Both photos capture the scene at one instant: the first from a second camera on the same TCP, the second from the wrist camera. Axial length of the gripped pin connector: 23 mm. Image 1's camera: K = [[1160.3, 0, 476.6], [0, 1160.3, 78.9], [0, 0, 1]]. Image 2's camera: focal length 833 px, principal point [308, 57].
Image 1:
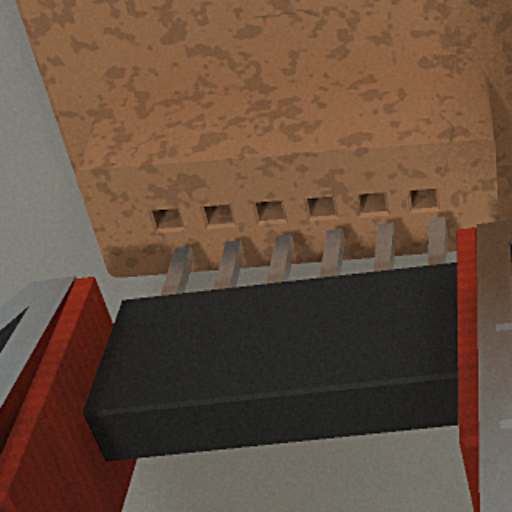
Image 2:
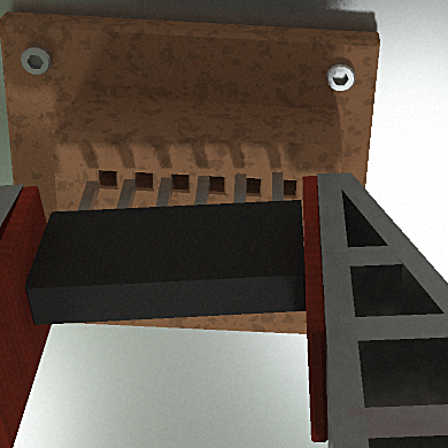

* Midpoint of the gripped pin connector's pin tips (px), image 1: [310, 238]
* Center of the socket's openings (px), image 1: [295, 211]
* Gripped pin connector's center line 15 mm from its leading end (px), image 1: [291, 350]
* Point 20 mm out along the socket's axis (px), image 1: [281, 372]
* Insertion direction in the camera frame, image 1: [-0.06, -0.60, 0.80]
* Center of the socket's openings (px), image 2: [197, 184]
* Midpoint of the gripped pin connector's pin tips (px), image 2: [185, 181]
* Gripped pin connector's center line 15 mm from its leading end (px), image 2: [174, 253]
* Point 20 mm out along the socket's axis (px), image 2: [176, 272]
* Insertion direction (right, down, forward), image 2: [0.00, -0.39, 0.92]
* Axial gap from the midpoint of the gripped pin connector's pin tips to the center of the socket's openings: 2.2 mm
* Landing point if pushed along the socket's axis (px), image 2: [187, 172]
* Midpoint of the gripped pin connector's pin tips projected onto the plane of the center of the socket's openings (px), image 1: [311, 222]

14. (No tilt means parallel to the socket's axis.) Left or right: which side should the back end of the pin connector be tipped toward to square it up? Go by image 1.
Right

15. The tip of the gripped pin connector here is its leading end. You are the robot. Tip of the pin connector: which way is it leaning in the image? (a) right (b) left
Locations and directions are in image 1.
a

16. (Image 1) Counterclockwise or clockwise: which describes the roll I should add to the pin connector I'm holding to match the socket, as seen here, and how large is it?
Clockwise, 5.1°.

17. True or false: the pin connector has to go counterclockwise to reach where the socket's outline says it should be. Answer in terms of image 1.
False.

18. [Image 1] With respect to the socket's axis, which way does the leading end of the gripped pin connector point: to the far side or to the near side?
Far side

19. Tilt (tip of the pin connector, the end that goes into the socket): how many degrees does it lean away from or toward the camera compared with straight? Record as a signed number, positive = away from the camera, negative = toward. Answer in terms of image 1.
3.9°

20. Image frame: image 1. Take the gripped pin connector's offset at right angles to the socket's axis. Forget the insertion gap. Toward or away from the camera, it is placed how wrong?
Too far away from the camera

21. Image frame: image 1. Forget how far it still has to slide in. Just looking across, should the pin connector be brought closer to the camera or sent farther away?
closer
